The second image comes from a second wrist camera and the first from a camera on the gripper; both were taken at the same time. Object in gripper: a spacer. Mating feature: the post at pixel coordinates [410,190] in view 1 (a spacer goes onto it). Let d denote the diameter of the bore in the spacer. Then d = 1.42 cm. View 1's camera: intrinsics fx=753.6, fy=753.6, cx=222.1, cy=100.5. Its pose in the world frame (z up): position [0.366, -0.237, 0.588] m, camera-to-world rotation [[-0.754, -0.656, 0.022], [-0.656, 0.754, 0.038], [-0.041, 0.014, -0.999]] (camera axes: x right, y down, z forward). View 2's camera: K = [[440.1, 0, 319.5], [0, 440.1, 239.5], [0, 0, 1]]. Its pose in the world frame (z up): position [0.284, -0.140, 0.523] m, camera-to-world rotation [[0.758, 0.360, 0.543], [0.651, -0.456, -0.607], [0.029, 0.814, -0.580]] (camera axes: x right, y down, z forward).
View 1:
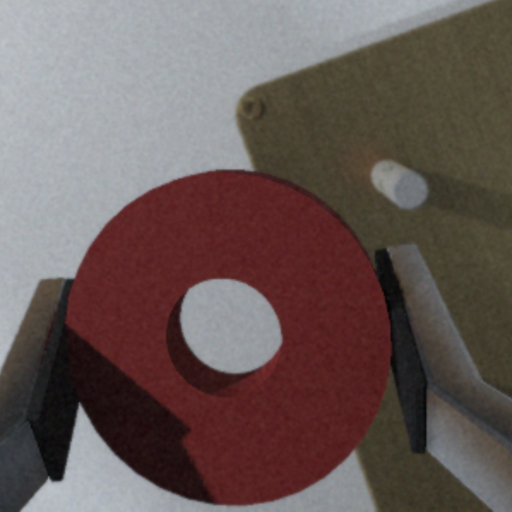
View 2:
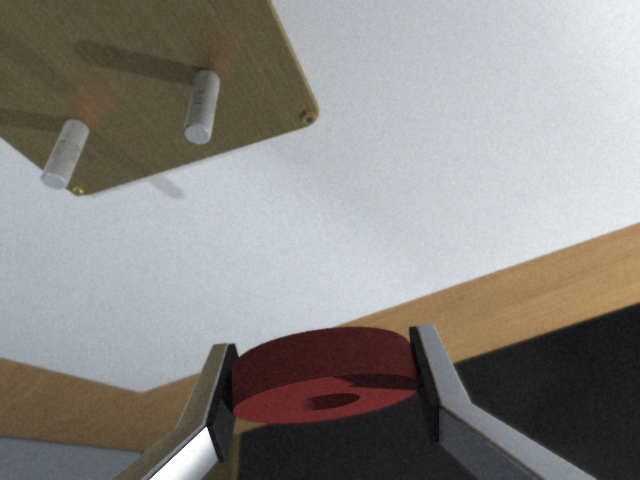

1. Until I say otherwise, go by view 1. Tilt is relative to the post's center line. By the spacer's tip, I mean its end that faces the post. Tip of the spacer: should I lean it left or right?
Left.
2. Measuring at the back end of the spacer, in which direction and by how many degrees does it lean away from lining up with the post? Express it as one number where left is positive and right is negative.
+6°
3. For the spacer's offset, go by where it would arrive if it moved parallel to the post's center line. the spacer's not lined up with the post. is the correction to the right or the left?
to the right
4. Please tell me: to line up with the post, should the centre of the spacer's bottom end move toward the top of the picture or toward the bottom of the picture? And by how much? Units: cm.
up, 0.6 cm
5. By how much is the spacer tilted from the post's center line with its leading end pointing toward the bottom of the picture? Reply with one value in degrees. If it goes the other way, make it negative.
+3
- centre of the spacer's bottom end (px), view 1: [232, 319]
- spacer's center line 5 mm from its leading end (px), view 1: [227, 328]
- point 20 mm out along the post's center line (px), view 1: [429, 203]
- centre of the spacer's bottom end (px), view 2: [321, 360]
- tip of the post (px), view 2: [196, 135]
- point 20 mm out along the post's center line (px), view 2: [188, 177]
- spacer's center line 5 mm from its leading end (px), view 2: [324, 382]
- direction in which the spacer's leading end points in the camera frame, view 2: [-0.13, -0.84, 0.53]
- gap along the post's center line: 8.4 cm
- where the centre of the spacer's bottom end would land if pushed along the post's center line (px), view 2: [313, 117]
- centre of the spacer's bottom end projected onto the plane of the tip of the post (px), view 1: [242, 215]
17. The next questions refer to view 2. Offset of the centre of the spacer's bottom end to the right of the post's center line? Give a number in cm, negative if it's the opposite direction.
+3.9
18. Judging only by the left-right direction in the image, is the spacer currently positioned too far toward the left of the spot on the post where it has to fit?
No
